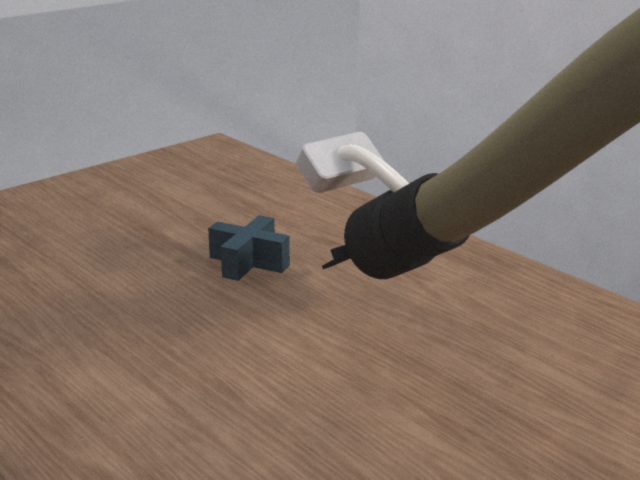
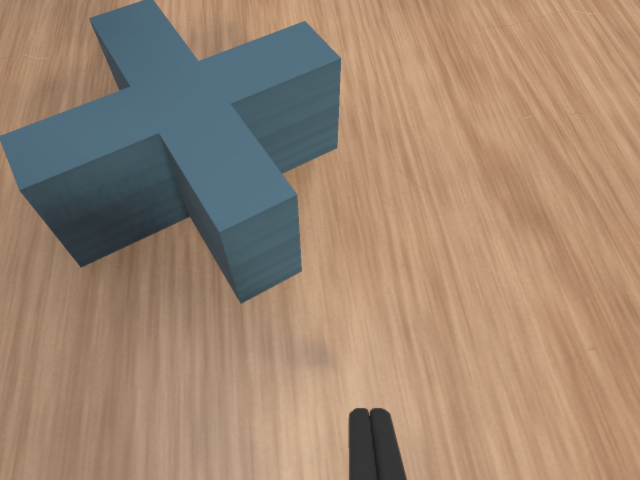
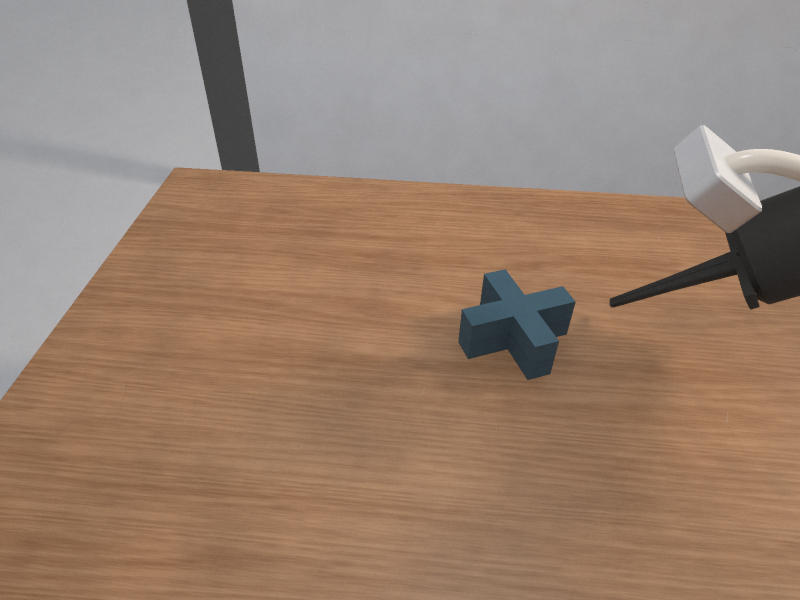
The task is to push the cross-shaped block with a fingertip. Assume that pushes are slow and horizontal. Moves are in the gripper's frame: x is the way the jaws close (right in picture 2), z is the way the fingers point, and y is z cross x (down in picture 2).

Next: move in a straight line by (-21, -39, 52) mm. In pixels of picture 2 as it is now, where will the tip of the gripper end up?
(281, 171)

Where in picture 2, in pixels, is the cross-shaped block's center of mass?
(194, 143)

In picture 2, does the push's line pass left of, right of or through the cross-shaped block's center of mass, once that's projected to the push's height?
Right of it

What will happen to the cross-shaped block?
It slides, and turns counterclockwise by about 15° (seen from above).
